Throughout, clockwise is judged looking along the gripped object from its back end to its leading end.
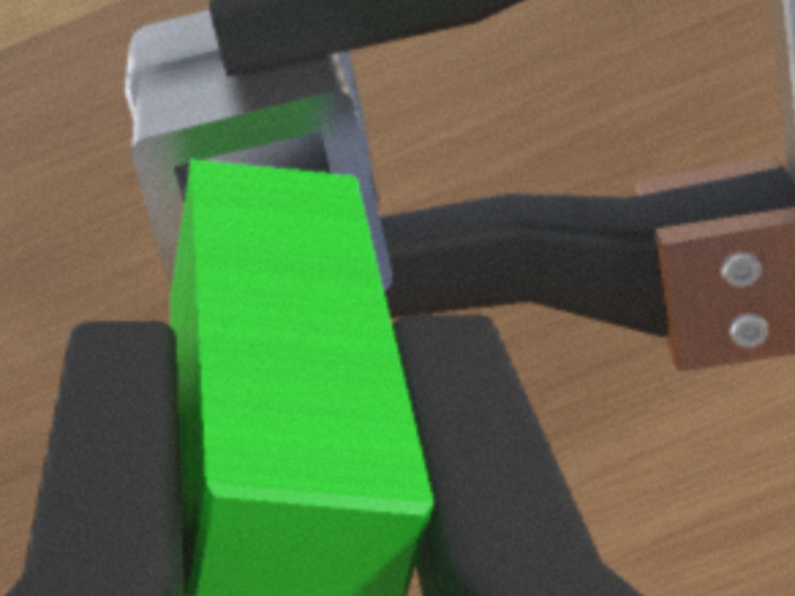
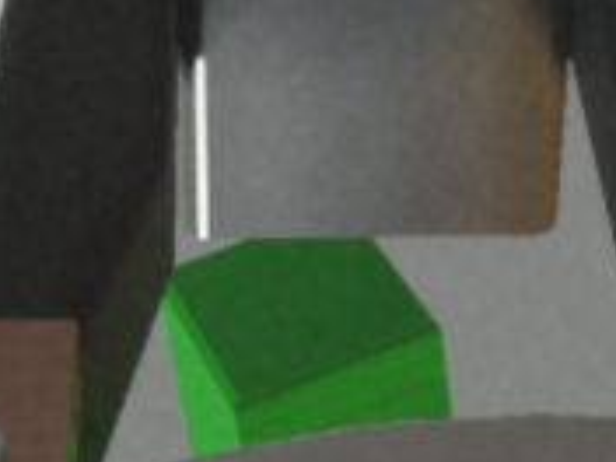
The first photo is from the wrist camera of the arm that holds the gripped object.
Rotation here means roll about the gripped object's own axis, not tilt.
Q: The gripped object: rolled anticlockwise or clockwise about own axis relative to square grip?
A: Clockwise
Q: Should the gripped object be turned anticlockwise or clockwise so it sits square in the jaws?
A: Anticlockwise
